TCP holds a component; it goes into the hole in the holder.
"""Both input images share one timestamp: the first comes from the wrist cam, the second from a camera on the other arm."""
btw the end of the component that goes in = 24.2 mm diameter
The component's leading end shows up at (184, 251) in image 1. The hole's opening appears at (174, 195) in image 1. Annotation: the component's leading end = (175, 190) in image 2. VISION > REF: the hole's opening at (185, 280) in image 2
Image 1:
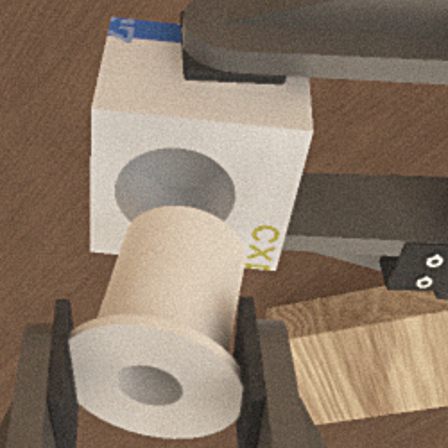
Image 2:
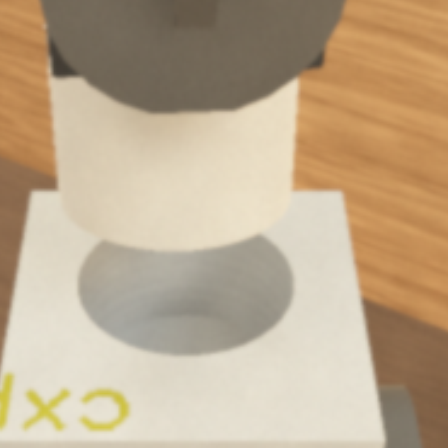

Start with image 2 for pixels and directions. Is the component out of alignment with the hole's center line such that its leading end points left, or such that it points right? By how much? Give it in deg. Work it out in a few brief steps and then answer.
Leading end at (175, 190)
10 mm back along its center line: (174, 100)
If it were straight, that would be at (174, 106)
The difference has a component of 0.1 px left
At about 10.14 px/mm, that's 0.1 / 10.14 = 0.0 mm
Its rear end leans asin(0.0 / 10) = 0° that way
Final answer: 0°
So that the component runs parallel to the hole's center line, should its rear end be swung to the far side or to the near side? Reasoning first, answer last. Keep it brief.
If it were straight, the component would be seen about 54° from end-on
It's seen about 62° from end-on
Its rear end leans 62 - 54 = 8° to the far side, so its leading end points to the near side
Final answer: near side
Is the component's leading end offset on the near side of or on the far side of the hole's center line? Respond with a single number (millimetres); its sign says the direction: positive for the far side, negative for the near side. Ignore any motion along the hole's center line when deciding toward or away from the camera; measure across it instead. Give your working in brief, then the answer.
Image 2: leading end at (175, 190), hole at (185, 280)
Image 1: leading end at (184, 251), hole at (174, 195)
Let g be the gap along the axis, d the offset away from image 2's camera, and s the offset to the right in image 2
s ≈ -1.1 mm
In image 2 it looks 9.3 mm out along the axis: 0.76 g + 0.65 d = 9.3
In image 1 it looks 2.9 mm across the axis (right is positive): -1.0 d + 0.01 s = 2.9
Solving: g = 14.7 mm, d = -2.9 mm
Final answer: -2.9
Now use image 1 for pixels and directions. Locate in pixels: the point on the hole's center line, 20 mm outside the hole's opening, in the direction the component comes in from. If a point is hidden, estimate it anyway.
(168, 266)
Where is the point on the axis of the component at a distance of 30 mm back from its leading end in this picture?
(152, 374)
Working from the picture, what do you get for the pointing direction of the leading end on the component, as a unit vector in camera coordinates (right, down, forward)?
[0.21, -0.73, 0.65]
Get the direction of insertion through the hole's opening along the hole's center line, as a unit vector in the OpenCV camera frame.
[0.08, -0.75, 0.66]
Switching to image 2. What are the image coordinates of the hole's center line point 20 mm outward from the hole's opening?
(185, 131)
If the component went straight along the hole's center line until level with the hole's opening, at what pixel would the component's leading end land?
(176, 296)
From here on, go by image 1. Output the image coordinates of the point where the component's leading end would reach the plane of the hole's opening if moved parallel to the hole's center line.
(188, 201)
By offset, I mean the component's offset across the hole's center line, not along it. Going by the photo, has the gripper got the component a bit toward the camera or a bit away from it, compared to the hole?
A bit away from the camera, 1.2 mm.
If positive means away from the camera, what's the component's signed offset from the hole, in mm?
+1.2 mm
